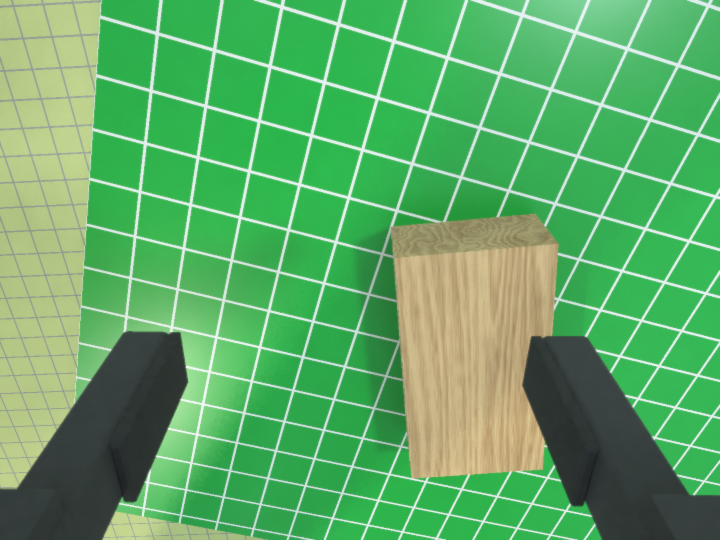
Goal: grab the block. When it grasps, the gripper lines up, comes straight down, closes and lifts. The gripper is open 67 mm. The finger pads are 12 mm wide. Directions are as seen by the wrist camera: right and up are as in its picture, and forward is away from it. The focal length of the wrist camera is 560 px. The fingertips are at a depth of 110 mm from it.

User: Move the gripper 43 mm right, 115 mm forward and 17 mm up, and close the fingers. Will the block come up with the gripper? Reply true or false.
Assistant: true

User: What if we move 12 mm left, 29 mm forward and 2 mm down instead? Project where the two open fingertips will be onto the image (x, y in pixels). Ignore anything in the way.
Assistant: (174, 346) and (443, 349)

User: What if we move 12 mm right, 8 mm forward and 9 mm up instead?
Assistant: (256, 307) and (573, 310)

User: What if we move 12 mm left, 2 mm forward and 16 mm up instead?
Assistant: (129, 275) and (463, 278)
